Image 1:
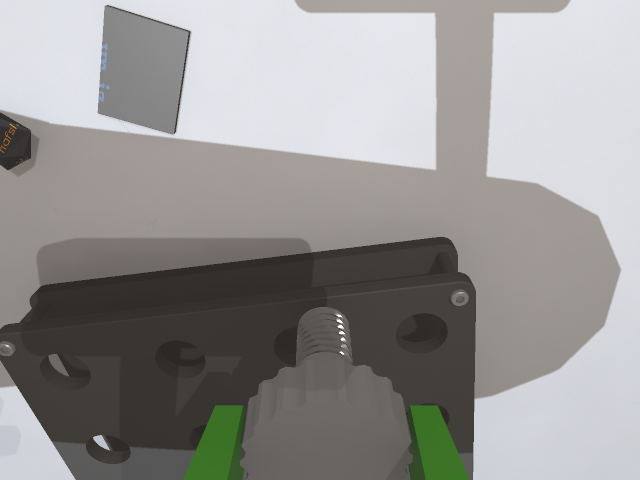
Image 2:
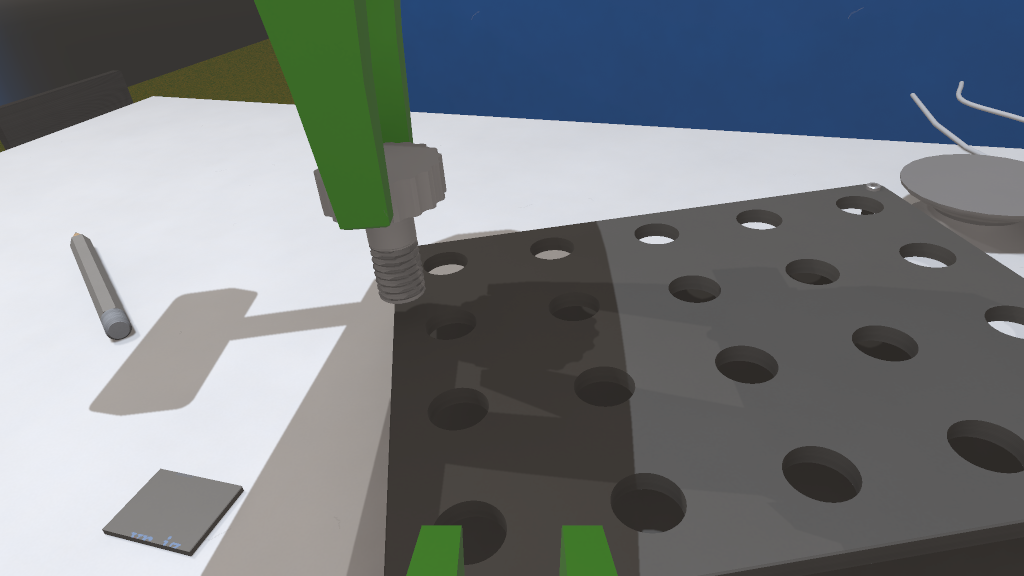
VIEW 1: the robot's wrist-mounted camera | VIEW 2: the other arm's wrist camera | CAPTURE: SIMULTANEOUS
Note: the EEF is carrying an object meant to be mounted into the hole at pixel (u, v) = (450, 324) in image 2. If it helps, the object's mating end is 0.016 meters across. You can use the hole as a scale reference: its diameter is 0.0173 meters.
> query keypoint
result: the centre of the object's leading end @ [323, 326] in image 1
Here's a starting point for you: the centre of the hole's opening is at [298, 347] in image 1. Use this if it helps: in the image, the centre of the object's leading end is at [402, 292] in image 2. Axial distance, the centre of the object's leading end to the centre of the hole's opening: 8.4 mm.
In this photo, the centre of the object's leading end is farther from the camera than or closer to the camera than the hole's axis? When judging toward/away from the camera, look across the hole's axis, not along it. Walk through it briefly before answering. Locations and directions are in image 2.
Image 2: tip at [402, 292], hole at [450, 324]
Image 1: tip at [323, 326], hole at [298, 347]
Let g be the gap along the axis, d the offset away from image 2's camera, and s the offset to the right in image 2
s ≈ -13.7 mm
In image 2 it looks 13.2 mm out along the axis: 0.82 g + 0.57 d + 0.02 s = 13.2
In image 1 it looks 6.9 mm across the axis (right is positive): 0.95 d + 0.3 s = 6.9
Solving: g = 8.4 mm, d = 11.6 mm
Final answer: Farther
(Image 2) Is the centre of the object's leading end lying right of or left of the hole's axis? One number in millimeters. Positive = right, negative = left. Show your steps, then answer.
Tip at [402, 292], hole at [450, 324]
Gap along the axis ≈ 8.4 mm
Pushed straight in, it lands at [407, 313]
Its miss has a component of 41.0 px left
Scale that way ≈ 2.99 px/mm
Offset = 41.0 / 2.99 = 13.7 mm
Final answer: -13.7
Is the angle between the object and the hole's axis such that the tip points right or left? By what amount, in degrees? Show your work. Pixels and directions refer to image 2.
Tip at [402, 292]
20 mm back along its center line: [392, 239]
If it were straight, that would be at [391, 240]
The difference has a component of 0.9 px right
At about 3.16 px/mm, that's 0.9 / 3.16 = 0.3 mm
Its rear end leans asin(0.3 / 20) = 1° that way, so its tip points left
Final answer: 1 degree left
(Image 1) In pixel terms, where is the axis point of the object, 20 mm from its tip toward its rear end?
[324, 374]
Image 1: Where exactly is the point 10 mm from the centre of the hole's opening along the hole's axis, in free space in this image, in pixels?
[297, 368]
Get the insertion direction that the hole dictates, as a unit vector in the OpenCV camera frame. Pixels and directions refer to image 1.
[0.00, -0.48, 0.88]
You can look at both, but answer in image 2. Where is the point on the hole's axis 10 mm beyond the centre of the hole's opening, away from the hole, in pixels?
[446, 298]
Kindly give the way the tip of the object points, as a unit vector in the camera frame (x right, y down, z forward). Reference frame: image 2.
[0.08, 0.86, 0.51]
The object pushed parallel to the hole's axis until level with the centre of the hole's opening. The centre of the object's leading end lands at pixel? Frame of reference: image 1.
[323, 309]
